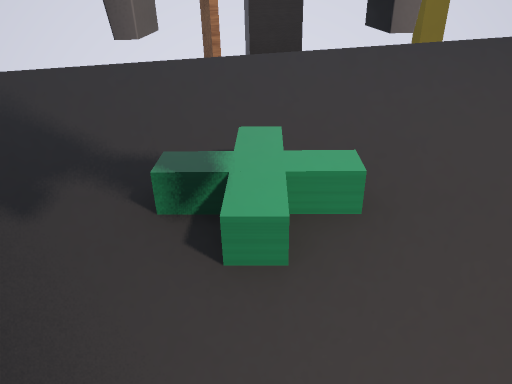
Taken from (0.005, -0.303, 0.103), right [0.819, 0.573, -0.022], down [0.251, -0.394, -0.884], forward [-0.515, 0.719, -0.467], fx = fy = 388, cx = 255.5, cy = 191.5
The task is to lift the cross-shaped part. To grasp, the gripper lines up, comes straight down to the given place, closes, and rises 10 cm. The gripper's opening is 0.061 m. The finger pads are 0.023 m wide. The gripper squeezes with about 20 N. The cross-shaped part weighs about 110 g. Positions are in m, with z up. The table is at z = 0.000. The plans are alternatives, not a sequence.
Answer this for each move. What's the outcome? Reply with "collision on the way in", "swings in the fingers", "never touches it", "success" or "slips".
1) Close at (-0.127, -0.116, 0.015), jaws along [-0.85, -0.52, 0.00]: success
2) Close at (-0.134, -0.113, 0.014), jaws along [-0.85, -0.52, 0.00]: success
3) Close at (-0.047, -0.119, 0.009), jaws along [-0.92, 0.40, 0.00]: slips
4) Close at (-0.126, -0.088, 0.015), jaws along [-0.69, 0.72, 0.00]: collision on the way in
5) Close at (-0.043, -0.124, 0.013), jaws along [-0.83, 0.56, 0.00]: slips
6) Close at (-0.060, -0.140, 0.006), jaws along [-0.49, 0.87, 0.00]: success
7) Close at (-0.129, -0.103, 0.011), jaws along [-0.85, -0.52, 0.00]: success
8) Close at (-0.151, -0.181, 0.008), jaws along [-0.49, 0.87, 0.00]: success
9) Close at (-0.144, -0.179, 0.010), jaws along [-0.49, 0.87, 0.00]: success
